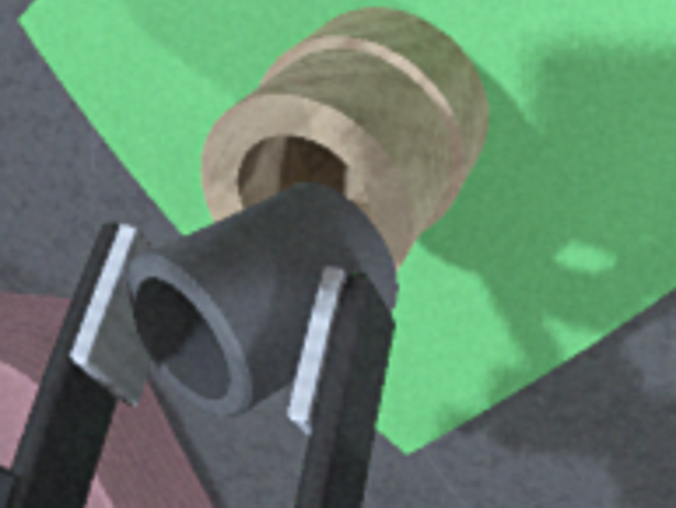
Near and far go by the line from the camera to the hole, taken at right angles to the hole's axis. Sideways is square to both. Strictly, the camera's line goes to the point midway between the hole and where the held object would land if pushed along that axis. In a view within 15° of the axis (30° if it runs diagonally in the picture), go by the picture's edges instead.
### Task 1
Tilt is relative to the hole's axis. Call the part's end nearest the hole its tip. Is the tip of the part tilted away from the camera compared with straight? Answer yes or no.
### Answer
no
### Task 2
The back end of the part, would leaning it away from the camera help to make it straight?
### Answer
No
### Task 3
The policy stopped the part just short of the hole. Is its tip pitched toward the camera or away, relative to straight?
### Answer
Its tip is pitched toward the camera.
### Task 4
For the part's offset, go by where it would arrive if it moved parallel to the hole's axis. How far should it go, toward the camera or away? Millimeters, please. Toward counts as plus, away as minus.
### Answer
-6.7 mm
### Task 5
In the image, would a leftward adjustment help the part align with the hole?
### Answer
Yes
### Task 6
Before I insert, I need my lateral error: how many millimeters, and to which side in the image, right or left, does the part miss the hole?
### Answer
8.0 mm, right
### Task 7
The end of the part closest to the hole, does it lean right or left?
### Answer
It leans right.
